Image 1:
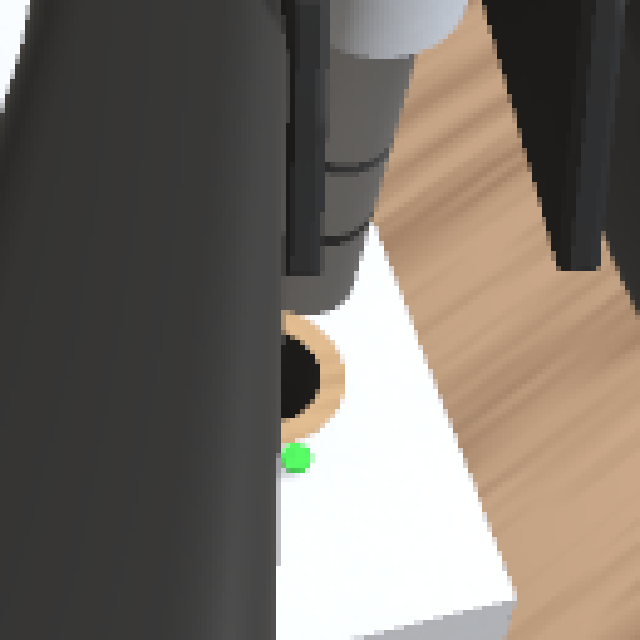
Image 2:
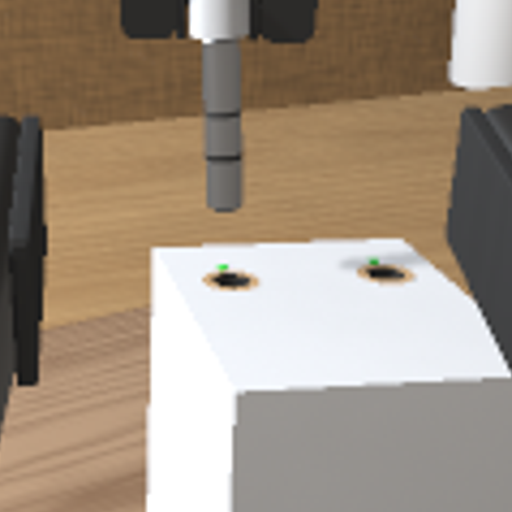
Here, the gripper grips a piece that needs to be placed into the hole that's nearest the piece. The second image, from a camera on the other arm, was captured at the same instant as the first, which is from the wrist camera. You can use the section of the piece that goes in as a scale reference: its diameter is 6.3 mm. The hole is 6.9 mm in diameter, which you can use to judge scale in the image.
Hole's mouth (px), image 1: (268, 375)
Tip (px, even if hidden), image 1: (302, 278)
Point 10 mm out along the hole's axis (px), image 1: (274, 297)
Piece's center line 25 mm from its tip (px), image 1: (359, 38)
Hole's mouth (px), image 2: (231, 280)
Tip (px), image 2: (225, 208)
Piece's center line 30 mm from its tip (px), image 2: (220, 34)
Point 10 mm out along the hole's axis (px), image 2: (233, 226)
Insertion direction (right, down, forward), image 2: [-0.01, 0.95, 0.31]
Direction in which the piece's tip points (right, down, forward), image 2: [0.06, 0.96, 0.29]
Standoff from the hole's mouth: 13 mm
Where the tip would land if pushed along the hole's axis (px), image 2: (222, 279)
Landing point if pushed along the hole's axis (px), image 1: (291, 380)
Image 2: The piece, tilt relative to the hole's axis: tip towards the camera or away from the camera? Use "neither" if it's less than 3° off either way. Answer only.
neither
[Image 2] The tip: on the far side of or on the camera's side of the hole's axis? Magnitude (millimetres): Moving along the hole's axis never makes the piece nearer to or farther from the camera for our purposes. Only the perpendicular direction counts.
0 mm
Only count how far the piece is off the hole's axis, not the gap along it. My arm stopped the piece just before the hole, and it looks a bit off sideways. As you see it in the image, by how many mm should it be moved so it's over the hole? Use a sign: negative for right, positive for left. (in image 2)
-2 mm
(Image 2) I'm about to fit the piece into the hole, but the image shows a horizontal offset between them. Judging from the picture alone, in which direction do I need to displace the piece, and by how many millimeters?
Right, 2 mm.
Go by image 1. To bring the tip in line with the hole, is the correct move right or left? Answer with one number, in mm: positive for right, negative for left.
-2
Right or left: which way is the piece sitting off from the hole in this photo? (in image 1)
right
